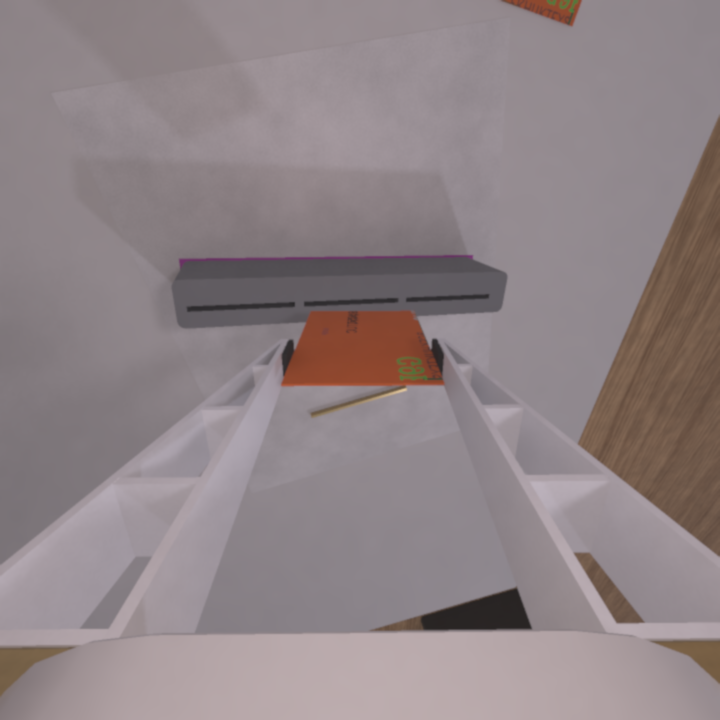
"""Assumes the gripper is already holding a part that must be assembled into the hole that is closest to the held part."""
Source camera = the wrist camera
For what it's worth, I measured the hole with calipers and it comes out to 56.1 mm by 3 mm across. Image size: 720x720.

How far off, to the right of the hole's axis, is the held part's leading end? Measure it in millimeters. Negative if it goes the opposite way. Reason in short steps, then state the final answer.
Tip at (362, 311), hole at (352, 302)
Gap along the axis ≈ 25.2 mm
Pushed straight in, it lands at (351, 298)
Its miss has a component of 1.4 px to the left
Scale that way ≈ 1.69 px/mm
Offset = 1.4 / 1.69 = 0.8 mm
Answer: -0.8
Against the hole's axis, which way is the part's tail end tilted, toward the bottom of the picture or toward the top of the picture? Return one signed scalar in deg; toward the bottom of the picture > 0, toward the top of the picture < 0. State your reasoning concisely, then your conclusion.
Tip at (362, 311)
50 mm back along its center line: (362, 345)
If it were straight, that would be at (394, 348)
The difference has a component of 4.2 px toward the top of the picture
At about 2.23 px/mm, that's 4.2 / 2.23 = 1.9 mm
Its tail end leans asin(1.9 / 50) = 2° that way, so its tip points toward the bottom of the picture
Answer: -2
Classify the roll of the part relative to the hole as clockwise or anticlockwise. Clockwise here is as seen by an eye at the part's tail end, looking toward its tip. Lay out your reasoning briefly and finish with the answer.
Across its tip, its midline runs from (313, 311) to (411, 311)
Matched to the hole, that would run from (313, 310) to (411, 313)
So it's rolled about 2° anticlockwise
Answer: Anticlockwise
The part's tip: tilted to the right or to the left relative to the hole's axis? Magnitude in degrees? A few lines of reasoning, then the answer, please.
Tip at (362, 311)
50 mm back along its center line: (362, 345)
If it were straight, that would be at (394, 348)
The difference has a component of 30.2 px to the left
At about 2.33 px/mm, that's 30.2 / 2.33 = 13.0 mm
Its tail end leans asin(13.0 / 50) = 15° that way, so its tip points to the right
Answer: Right, 15°
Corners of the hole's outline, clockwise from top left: (303, 301), (398, 297), (398, 302), (304, 306)
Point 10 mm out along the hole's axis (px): (356, 307)
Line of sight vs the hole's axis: 22°
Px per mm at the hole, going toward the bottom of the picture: 1.7
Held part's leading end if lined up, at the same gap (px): (364, 315)
